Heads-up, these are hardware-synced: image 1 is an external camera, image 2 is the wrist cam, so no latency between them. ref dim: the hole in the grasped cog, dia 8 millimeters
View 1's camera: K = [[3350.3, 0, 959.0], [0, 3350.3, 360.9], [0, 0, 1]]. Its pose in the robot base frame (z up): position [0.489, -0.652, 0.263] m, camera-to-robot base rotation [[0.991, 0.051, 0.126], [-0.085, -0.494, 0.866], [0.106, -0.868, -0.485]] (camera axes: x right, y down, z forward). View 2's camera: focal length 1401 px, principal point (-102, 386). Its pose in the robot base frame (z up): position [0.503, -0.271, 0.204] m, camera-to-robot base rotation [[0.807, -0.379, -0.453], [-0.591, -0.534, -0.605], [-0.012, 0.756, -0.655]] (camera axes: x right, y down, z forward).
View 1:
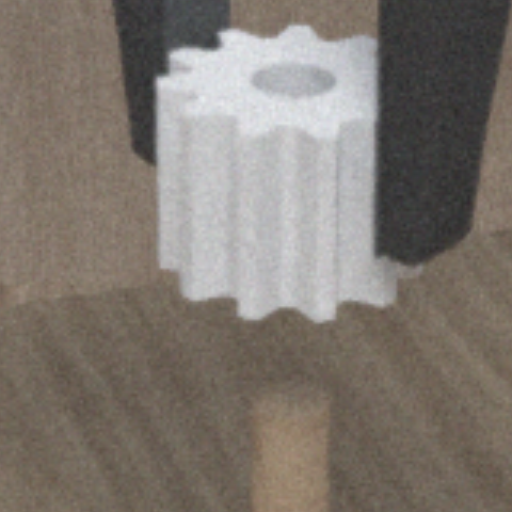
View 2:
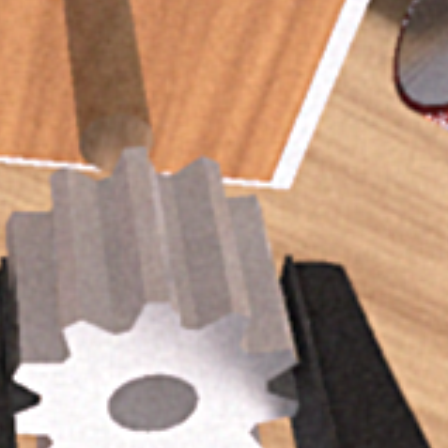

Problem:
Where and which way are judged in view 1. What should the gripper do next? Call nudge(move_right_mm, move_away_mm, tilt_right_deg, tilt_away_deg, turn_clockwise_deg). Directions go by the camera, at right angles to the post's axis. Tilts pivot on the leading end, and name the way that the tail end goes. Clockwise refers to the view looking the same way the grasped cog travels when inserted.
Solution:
nudge(0.0, 0.0, 0, 0, 0)
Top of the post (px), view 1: (290, 400)
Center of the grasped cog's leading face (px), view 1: (292, 259)
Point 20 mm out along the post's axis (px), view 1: (292, 222)
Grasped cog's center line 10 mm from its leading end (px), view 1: (292, 167)
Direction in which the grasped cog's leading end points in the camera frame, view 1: [-0.11, 0.87, 0.49]
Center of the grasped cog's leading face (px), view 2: (131, 250)
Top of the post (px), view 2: (116, 143)
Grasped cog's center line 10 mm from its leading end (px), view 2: (141, 326)
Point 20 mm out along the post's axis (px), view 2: (135, 280)
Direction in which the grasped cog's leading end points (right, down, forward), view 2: [0.01, -0.76, 0.65]
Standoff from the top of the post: 16.0 mm
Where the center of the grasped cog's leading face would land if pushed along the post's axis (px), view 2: (116, 143)
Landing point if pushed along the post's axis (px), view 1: (290, 400)
